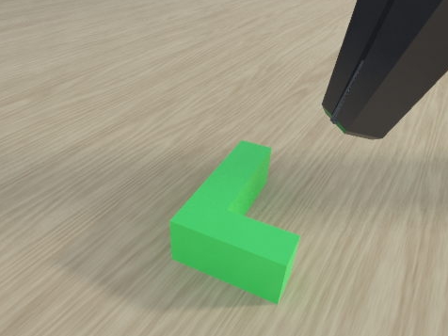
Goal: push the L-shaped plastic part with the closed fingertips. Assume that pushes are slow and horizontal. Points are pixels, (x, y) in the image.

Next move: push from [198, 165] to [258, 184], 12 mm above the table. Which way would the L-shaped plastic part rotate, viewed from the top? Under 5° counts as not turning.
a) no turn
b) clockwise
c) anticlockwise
b

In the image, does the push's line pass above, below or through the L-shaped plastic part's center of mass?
Above it

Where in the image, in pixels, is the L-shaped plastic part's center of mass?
[232, 213]

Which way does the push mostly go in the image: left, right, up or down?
right
